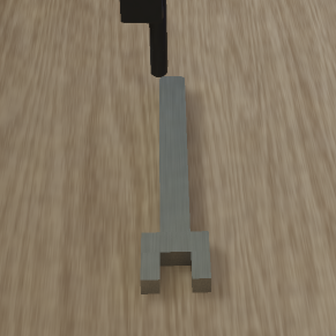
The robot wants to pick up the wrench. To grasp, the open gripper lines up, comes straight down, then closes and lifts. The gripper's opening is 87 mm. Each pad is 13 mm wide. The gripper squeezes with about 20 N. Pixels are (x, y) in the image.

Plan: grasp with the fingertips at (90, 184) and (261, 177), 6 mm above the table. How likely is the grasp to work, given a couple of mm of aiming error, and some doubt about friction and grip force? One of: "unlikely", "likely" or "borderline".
borderline
